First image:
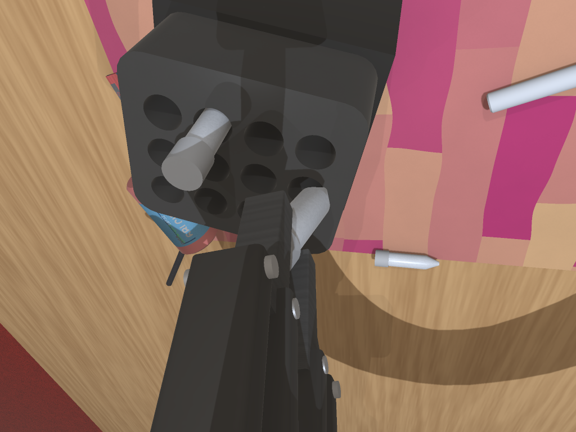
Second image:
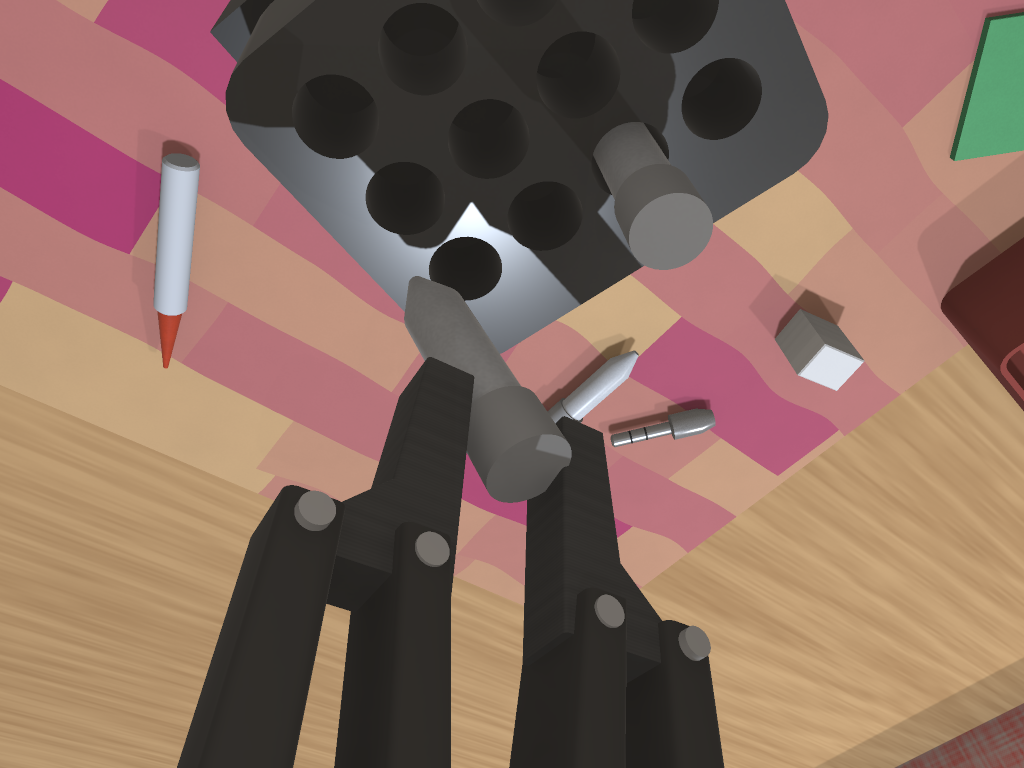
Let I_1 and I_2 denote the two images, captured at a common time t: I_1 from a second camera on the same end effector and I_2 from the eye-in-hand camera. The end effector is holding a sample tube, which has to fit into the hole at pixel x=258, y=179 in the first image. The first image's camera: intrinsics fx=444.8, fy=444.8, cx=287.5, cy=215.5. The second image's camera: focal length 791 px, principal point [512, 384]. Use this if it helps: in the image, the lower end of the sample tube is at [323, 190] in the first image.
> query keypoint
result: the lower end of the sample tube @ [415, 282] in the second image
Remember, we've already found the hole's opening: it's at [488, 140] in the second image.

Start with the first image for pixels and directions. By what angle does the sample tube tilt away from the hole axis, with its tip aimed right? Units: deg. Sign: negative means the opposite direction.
+14

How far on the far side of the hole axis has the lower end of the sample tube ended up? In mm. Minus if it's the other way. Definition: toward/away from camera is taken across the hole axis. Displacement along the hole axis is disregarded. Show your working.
The first image: tip at [323, 190], hole at [258, 179]
The second image: tip at [415, 282], hole at [488, 140]
Let g be the gap along the axis, d the offset away from the first image's camera, and s the offset to the right in the first image
s ≈ 25.3 mm
In the first image it looks -5.8 mm out along the axis: 0.67 g + 0.73 d - 0.08 s = -5.8
In the second image it looks 22.7 mm out along the axis: 0.38 g - 0.89 d + 0.25 s = 22.7
Solving: g = 9.8 mm, d = -14.2 mm
Final answer: -14.2

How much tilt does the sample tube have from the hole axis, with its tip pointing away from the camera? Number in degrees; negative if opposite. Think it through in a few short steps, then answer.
If it were straight, the sample tube would be seen about 41° from end-on
It's seen about 30° from end-on
Its tail end leans 41 - 30 = 11° closer to the camera, so its tip points farther from the camera
Final answer: +11

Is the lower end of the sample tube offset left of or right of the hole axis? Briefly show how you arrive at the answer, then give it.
Tip at [323, 190], hole at [258, 179]
Gap along the axis ≈ 9.7 mm
Pushed straight in, it lands at [327, 175]
Its miss has a component of 63.7 px right
Scale that way ≈ 2.52 px/mm
Offset = 63.7 / 2.52 = 25.3 mm
Final answer: Right
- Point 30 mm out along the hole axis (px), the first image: [236, 230]
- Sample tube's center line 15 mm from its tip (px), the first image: [309, 207]
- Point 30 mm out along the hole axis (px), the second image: [506, 212]
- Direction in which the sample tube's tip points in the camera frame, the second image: [-0.41, -0.62, 0.67]
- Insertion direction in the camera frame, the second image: [-0.11, -0.62, 0.77]
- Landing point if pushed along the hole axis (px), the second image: [414, 257]

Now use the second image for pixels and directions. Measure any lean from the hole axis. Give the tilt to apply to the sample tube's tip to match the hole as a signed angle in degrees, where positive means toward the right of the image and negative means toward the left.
+17°

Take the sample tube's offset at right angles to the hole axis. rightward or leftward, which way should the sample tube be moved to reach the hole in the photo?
rightward

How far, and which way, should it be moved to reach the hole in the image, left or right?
17.3 mm right
